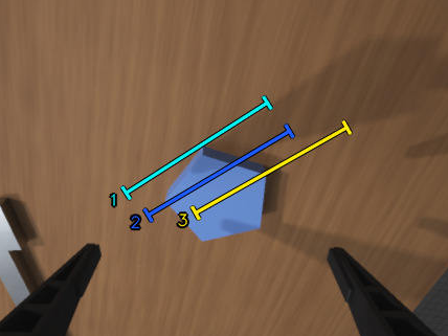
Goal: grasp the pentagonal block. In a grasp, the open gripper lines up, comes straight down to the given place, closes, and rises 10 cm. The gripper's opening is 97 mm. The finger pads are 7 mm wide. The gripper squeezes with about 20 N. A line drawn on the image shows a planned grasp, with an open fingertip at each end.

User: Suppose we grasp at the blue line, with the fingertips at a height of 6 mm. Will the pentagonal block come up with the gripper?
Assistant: Yes
